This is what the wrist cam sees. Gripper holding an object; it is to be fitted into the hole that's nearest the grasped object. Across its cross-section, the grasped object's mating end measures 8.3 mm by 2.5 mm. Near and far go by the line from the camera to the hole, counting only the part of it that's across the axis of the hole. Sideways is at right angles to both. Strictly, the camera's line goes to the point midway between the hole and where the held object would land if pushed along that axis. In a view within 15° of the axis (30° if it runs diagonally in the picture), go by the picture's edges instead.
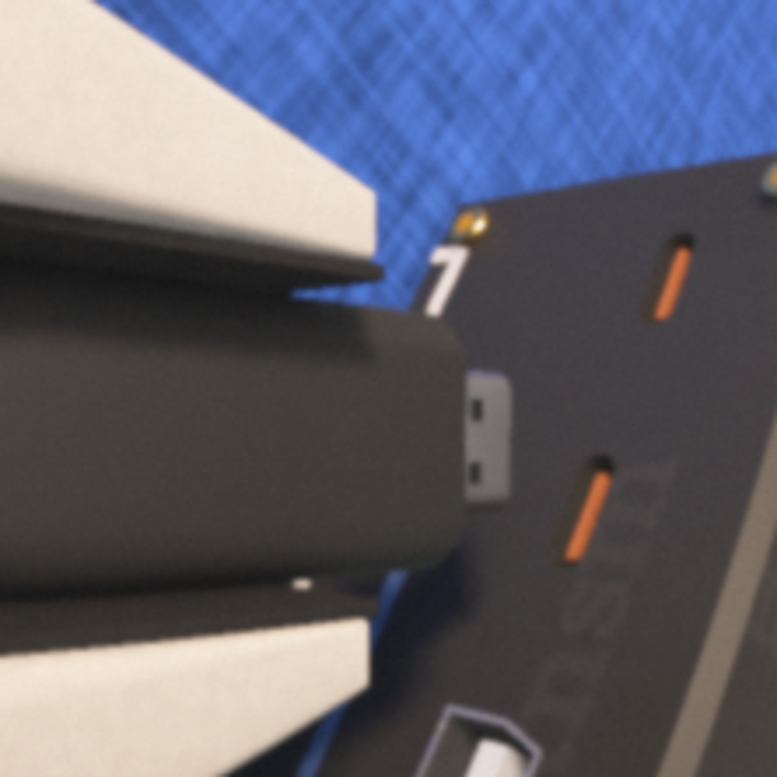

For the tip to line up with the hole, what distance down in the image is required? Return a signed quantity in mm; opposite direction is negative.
-1

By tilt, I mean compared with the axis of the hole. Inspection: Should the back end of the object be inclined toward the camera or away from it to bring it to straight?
The back end should be inclined 19° away from the camera.

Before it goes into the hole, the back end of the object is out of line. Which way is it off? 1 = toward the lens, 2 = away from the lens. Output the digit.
1

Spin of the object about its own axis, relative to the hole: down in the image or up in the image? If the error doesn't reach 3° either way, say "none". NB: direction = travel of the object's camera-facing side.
none

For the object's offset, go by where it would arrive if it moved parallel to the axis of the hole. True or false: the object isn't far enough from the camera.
True

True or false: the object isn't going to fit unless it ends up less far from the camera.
False
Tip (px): (496, 442)
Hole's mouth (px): (580, 509)
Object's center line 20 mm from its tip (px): (227, 437)
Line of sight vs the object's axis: 40°
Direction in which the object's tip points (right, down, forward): [0.70, 0.08, 0.71]
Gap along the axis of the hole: 12 mm
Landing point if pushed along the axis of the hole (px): (596, 535)
